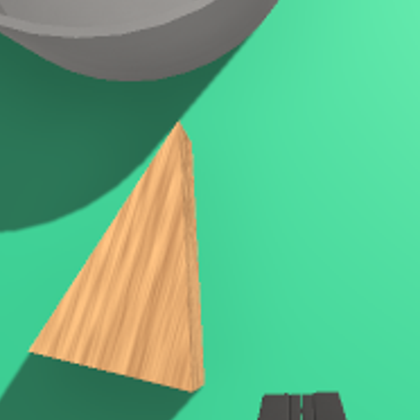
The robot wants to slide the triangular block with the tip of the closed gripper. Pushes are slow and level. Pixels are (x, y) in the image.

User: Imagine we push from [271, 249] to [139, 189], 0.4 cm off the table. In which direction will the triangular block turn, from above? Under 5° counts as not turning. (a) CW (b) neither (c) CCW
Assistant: c
